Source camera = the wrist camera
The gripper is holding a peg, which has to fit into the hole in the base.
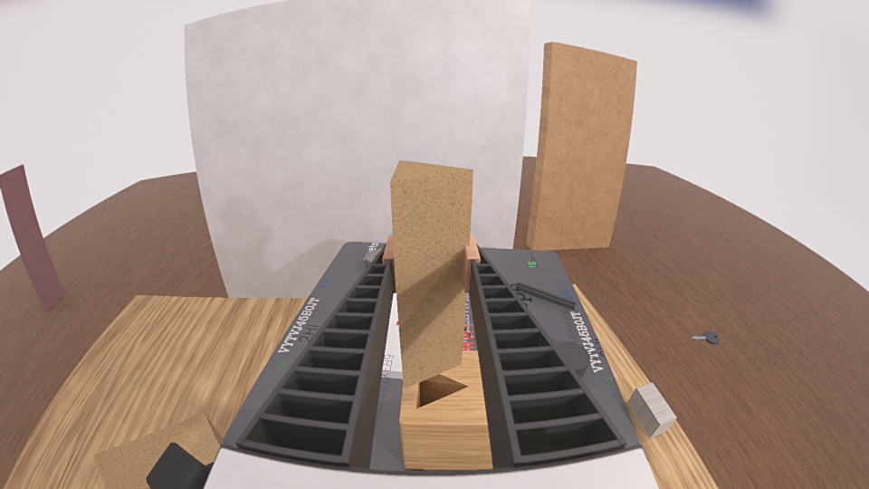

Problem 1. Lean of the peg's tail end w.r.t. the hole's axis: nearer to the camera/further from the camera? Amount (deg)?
Nearer, 0.2°

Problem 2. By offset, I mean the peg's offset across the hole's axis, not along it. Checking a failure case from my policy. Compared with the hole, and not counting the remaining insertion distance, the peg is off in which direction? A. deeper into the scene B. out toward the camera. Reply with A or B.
B

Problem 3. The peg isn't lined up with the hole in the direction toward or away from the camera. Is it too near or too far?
Too near

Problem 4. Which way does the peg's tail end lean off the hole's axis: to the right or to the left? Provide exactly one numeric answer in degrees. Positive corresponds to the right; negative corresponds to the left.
-0.7

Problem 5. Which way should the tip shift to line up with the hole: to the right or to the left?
Right

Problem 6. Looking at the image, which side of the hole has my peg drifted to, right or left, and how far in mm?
Left, 7 mm

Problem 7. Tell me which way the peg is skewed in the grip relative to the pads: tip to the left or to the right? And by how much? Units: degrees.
0.0°

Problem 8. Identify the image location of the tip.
(424, 364)

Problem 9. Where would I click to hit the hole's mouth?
(434, 386)

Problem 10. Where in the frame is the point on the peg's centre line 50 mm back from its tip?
(423, 299)

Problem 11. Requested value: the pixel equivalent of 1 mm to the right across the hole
1.5

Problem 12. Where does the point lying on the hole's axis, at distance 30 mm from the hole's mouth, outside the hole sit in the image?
(435, 356)

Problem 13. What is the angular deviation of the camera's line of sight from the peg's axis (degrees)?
43.0°

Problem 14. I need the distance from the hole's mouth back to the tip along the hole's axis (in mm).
28 mm

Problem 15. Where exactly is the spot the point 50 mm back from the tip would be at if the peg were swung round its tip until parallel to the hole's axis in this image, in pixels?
(424, 299)

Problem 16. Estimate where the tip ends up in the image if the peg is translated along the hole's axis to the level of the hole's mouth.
(424, 392)

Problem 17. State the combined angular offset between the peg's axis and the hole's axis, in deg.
0.7°
